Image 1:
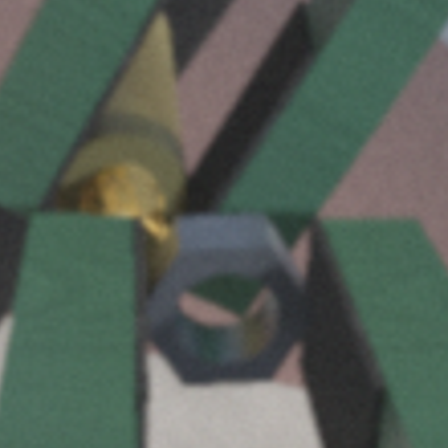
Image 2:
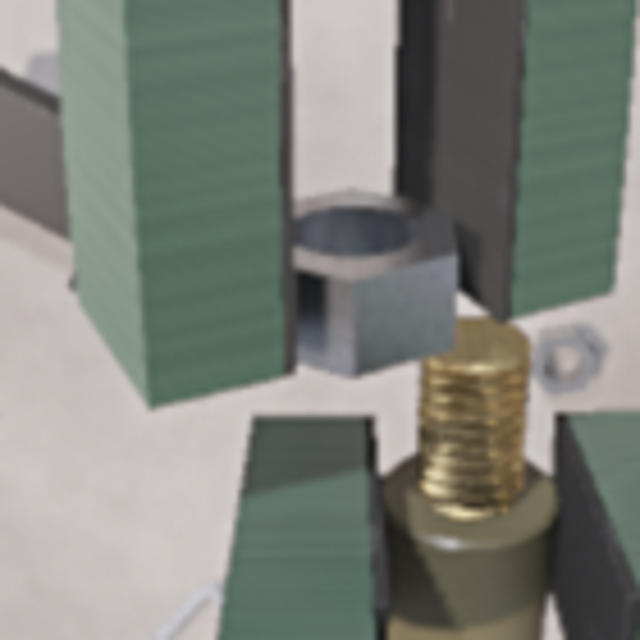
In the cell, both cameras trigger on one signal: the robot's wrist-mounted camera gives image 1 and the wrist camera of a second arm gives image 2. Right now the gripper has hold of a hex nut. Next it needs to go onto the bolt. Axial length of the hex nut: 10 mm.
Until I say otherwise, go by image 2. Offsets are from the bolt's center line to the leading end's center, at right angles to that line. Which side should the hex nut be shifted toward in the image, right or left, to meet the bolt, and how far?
Right, 12.4 mm
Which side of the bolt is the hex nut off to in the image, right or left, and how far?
Left, 12.4 mm
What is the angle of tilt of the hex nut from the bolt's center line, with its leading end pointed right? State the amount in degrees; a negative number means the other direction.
0
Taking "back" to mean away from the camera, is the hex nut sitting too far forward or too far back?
too far forward
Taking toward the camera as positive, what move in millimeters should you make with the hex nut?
-4.5 mm
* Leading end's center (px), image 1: (220, 281)
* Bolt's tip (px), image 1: (121, 252)
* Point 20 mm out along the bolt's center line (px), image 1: (120, 323)
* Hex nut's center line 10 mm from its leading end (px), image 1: (226, 318)
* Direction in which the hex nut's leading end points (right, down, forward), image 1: [-0.04, -0.21, 0.98]
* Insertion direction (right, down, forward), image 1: [-0.04, -0.19, 0.98]
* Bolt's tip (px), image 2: (476, 339)
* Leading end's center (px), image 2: (352, 325)
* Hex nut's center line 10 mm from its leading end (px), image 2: (352, 232)
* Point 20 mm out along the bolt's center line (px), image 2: (485, 156)
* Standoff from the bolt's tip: 3.5 mm
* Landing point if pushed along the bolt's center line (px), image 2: (352, 357)
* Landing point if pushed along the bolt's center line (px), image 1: (218, 270)
